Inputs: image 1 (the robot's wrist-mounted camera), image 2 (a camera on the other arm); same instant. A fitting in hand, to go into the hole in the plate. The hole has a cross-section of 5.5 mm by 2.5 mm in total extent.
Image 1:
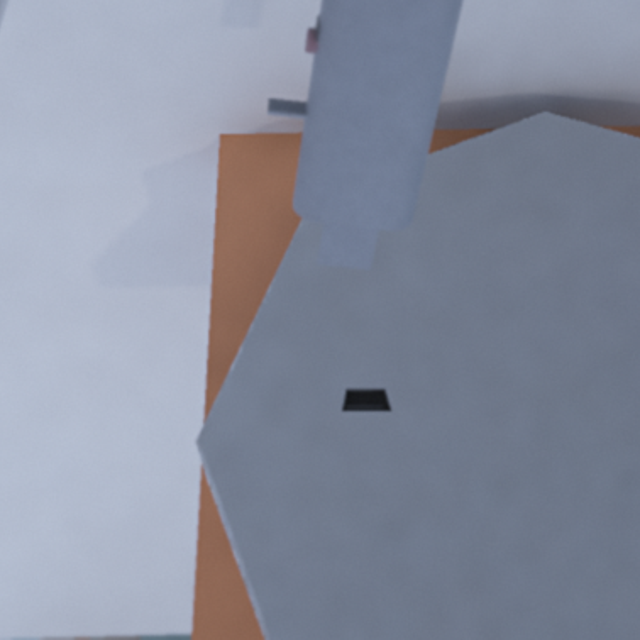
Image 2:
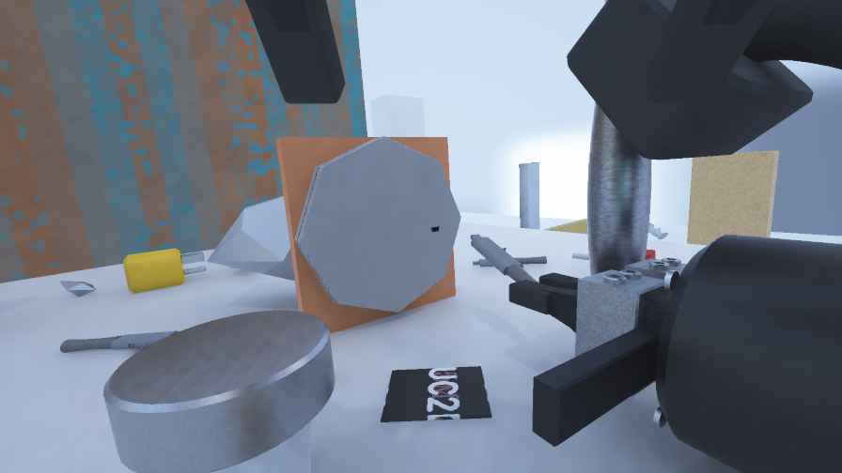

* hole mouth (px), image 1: x=366, y=399
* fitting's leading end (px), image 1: x=343, y=260
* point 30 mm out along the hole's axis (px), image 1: x=376, y=268
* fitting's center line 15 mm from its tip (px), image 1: x=369, y=122
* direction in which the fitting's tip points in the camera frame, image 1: [-0.11, 0.83, 0.54]
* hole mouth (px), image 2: x=435, y=229
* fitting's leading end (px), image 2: x=473, y=236
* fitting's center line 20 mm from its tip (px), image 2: x=496, y=255
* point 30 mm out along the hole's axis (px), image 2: x=469, y=235
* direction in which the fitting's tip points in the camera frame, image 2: [-0.43, -0.44, 0.79]
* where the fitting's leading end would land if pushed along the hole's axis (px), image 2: x=439, y=230
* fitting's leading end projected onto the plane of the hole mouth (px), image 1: x=340, y=391

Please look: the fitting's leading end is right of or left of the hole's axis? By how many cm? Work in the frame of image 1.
0.30 cm left

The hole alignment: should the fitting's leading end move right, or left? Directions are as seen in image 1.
right

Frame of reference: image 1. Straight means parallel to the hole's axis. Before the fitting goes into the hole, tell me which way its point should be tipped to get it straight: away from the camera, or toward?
Away

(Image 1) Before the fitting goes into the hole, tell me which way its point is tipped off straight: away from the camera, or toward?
Toward

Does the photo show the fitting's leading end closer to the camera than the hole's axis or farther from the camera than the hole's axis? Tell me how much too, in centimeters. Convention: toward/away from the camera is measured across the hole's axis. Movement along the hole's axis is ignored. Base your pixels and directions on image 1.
0.09 cm farther

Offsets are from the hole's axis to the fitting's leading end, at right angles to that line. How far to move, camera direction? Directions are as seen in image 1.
0.9 mm toward the camera.

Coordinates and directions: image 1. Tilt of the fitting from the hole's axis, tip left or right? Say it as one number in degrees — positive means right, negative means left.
-7

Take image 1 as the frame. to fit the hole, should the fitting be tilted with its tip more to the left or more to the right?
right

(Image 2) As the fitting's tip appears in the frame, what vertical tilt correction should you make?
Tip tilted down

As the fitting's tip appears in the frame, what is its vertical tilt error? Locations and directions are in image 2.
Tip tilted up
